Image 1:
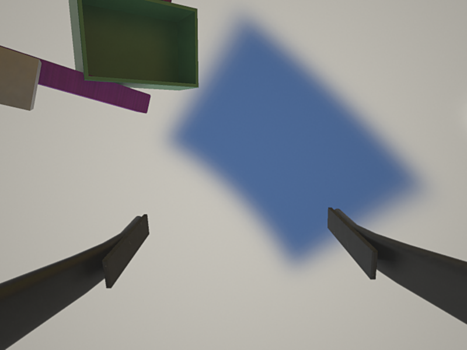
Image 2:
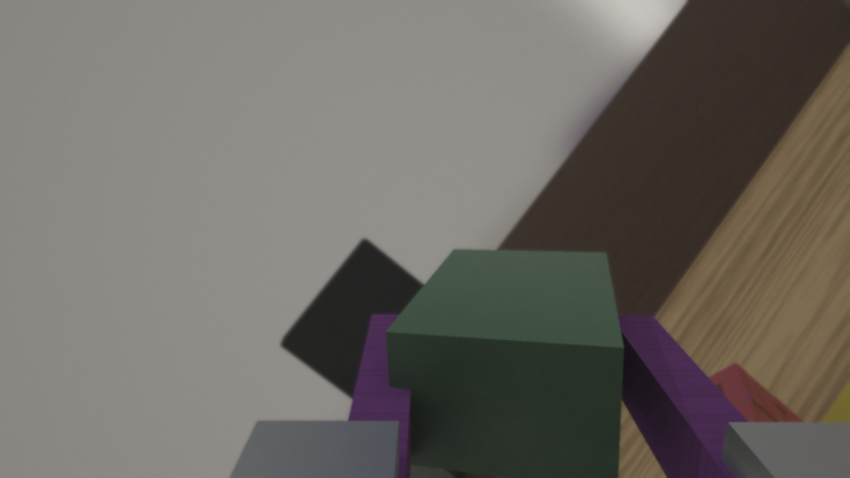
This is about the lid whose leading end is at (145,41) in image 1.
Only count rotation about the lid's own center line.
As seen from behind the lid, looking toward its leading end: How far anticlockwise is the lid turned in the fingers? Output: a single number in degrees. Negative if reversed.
-15
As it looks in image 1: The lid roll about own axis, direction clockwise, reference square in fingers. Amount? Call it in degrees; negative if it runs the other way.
-15
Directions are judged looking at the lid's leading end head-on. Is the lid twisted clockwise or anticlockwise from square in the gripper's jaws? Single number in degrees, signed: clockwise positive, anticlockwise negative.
-15
